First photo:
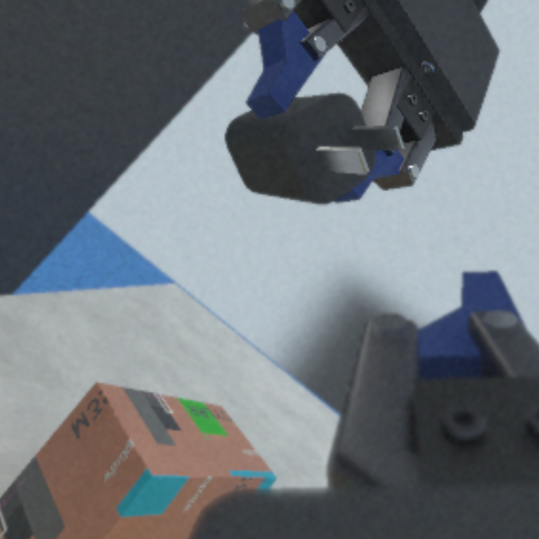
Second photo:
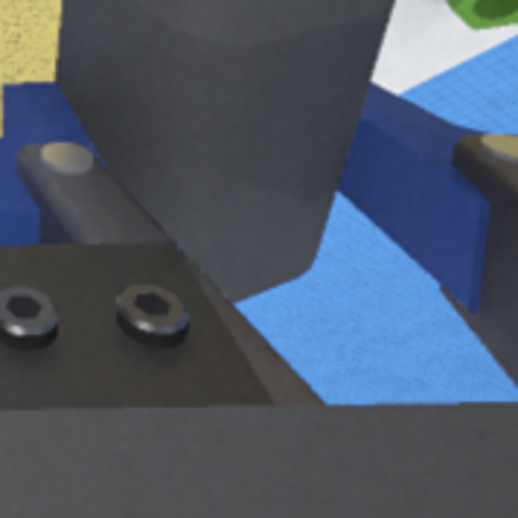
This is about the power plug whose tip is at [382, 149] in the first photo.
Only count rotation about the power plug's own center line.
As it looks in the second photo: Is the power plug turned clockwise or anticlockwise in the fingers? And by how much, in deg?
Anticlockwise, 20°
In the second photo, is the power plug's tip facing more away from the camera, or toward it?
Away
